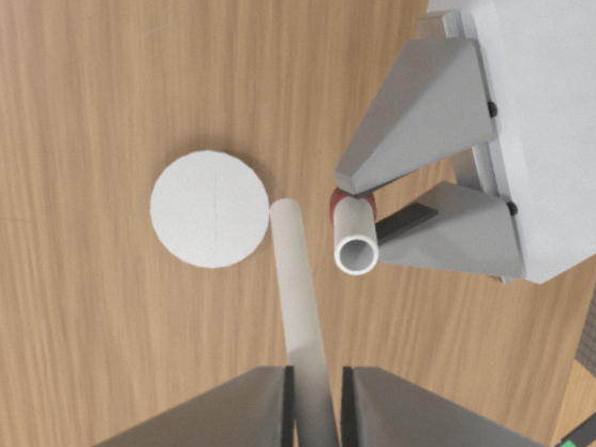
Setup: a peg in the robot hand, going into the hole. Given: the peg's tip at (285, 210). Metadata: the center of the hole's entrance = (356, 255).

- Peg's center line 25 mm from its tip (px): (295, 283)
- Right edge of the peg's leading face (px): (300, 209)
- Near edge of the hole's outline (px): (357, 239)
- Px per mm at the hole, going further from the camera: 3.1
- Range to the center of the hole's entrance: 18.9 cm
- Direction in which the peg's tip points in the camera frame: [-0.12, -0.79, 0.60]
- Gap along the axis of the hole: 19.3 mm
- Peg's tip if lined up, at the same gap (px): (359, 285)
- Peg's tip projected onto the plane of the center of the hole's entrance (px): (289, 185)
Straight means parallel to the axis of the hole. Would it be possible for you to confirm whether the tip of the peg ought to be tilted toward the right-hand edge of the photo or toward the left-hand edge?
It ought to be tilted toward the right-hand edge.
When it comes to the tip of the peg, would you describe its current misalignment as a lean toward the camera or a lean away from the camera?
Toward
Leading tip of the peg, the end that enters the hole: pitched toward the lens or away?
Toward the lens
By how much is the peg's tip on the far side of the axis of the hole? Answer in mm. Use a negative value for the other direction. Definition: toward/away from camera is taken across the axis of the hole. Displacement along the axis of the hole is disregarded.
-20.6
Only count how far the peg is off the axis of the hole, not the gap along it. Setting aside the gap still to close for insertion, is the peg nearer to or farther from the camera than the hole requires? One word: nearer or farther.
nearer
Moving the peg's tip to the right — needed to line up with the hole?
Yes
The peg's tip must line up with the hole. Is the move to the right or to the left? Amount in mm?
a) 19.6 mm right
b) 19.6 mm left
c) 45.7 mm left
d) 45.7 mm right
a
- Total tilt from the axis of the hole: 21 deg
